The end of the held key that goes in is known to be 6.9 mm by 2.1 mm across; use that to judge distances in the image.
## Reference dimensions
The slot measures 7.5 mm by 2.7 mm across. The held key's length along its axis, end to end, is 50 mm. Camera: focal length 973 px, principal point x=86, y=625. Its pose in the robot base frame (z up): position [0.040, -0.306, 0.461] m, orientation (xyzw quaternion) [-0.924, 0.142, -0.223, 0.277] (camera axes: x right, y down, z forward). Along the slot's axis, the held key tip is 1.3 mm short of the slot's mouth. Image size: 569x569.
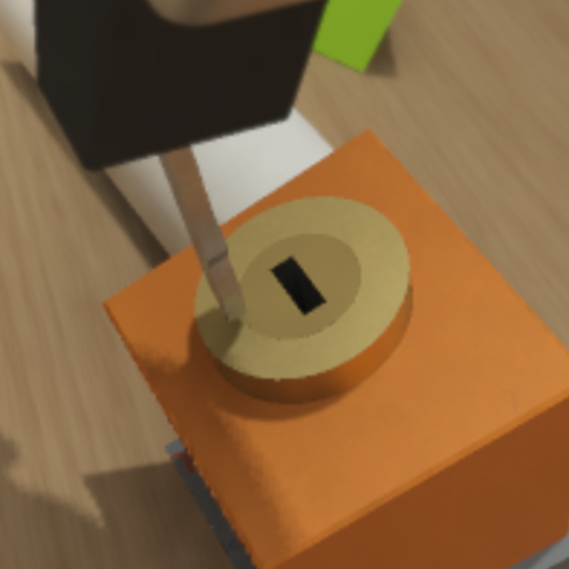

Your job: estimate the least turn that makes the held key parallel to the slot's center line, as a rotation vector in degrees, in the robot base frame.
[-1, 0, -1]
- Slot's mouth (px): x=297, y=285
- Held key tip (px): x=233, y=310

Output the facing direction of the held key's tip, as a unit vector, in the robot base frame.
[0.70, 0.02, -0.72]

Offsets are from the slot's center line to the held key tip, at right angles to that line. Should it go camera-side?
No.
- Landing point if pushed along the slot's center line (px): x=236, y=318

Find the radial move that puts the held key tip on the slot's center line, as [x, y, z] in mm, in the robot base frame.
[5.0, -0.7, 4.9]
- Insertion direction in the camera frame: [0.36, 0.31, 0.88]
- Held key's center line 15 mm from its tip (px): x=198, y=214
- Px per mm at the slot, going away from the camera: 7.7

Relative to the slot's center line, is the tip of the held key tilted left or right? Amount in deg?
0.6° left
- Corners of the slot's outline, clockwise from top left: x=269, y=269, x=292, y=255, x=327, y=302, x=303, y=316

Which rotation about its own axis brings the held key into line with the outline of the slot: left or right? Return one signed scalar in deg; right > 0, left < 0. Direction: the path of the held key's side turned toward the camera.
2.8
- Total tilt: 1.3°
